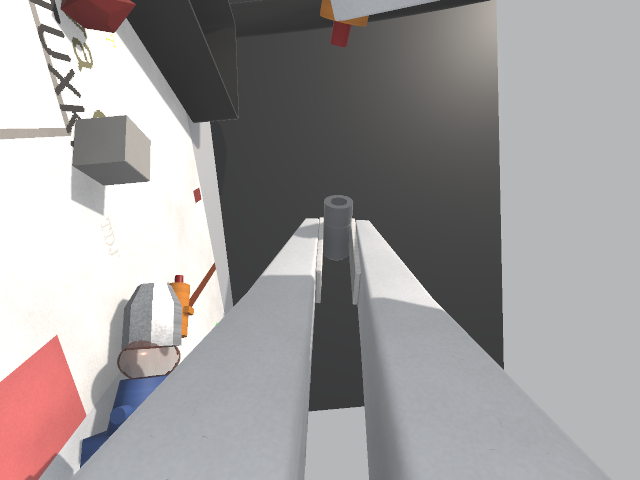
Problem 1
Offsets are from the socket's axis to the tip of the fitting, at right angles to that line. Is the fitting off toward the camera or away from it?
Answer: away

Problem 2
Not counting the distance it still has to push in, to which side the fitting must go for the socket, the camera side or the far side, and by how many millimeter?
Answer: To the camera side, 11 mm.

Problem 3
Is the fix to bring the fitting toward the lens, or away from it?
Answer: Toward the lens, 11 mm.

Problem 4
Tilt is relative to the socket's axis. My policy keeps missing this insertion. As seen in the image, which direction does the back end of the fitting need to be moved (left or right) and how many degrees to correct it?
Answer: Left, 10 degrees

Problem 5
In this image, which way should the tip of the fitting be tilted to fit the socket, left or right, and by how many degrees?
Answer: Right, 10 degrees

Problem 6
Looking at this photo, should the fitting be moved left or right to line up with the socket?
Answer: It should be moved right.
